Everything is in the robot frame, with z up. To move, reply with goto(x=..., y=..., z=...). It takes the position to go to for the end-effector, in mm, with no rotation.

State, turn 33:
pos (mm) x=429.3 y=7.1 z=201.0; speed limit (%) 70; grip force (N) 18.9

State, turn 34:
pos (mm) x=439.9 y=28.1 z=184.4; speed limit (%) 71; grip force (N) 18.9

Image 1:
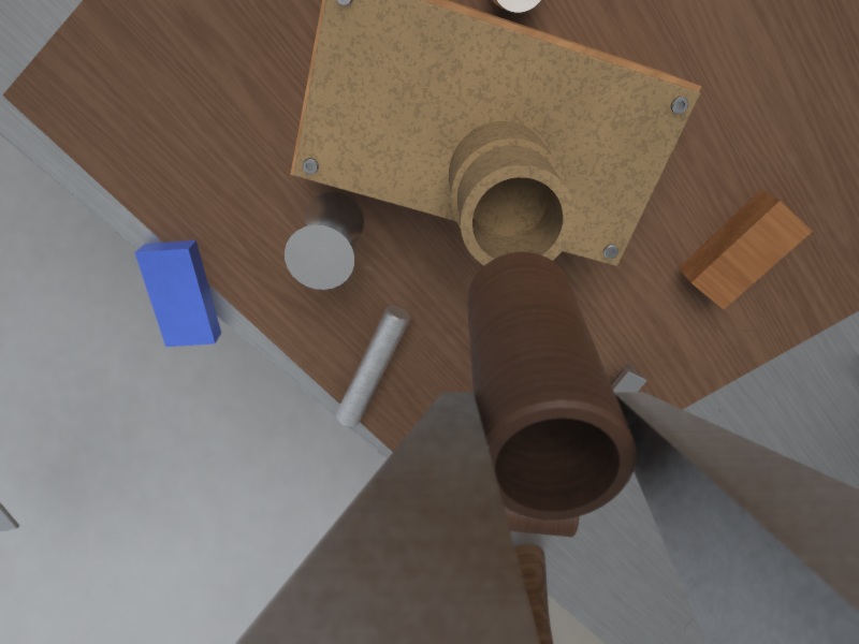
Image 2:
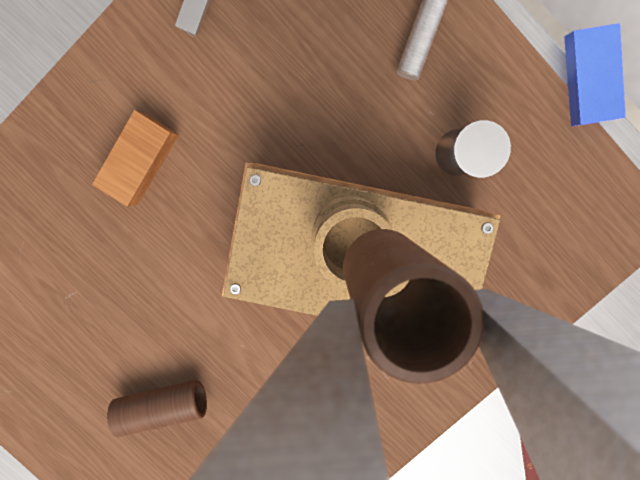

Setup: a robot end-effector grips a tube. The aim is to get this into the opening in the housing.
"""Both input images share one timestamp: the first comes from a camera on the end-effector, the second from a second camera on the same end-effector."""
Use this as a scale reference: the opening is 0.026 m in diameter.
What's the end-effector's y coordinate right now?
28.1 mm
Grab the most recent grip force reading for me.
18.9 N
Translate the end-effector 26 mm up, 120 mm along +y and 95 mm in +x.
goto(x=534.9, y=148.1, z=210.4)
